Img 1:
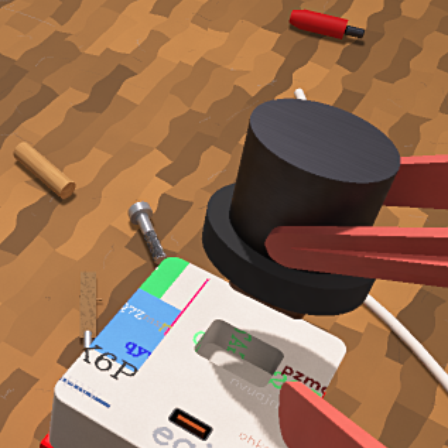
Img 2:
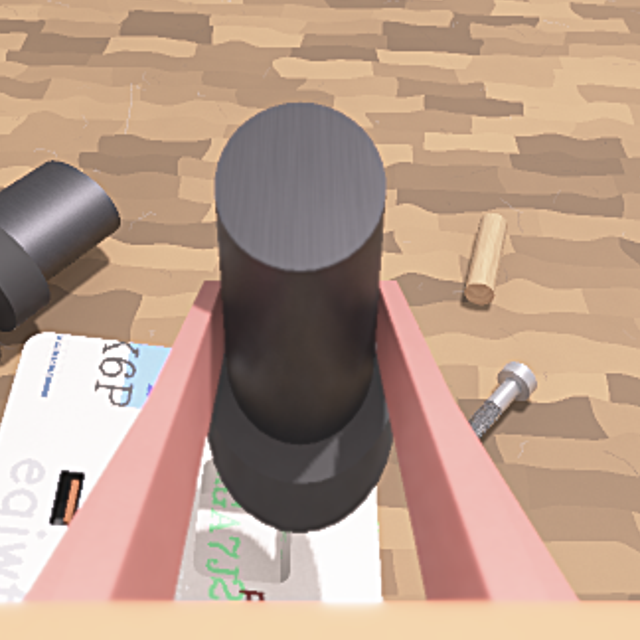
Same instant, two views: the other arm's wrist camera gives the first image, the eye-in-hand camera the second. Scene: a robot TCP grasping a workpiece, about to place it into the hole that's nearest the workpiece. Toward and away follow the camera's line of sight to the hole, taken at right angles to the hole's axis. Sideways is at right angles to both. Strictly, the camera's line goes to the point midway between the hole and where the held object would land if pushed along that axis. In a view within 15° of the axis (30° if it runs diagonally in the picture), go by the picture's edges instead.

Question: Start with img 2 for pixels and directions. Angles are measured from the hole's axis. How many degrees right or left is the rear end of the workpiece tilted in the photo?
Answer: 10.0° left.
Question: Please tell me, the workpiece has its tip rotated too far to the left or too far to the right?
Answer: Too far to the right.
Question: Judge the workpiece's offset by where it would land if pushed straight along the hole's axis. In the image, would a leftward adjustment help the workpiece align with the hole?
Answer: Yes
